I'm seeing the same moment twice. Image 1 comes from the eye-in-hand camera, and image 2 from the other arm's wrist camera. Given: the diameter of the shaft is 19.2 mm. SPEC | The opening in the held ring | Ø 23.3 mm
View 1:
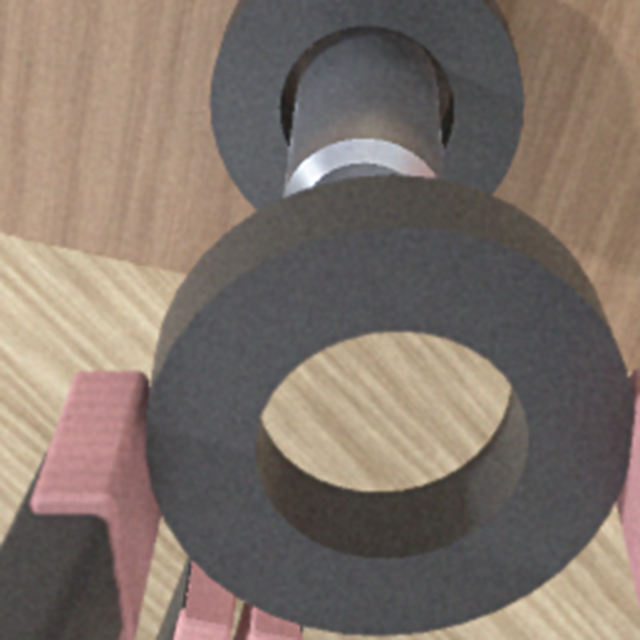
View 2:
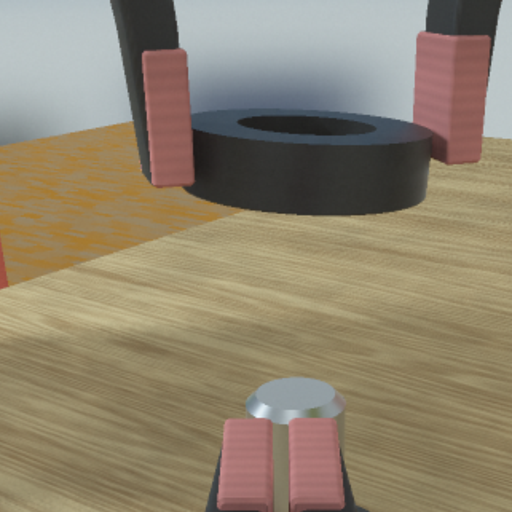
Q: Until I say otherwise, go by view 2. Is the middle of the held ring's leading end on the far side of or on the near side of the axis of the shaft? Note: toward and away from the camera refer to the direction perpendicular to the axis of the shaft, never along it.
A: far side
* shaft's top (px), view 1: (364, 225)
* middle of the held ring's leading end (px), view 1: (384, 387)
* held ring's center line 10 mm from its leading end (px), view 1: (392, 449)
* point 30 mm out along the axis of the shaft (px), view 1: (360, 361)
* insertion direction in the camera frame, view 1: [0.00, -0.57, 0.82]
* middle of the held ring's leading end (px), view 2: (303, 188)
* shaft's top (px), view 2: (295, 393)
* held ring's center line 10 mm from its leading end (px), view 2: (306, 127)
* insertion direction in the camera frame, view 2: [0.02, 0.87, 0.49]
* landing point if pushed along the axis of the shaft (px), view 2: (304, 388)
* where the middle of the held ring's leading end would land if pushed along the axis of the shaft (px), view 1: (384, 213)
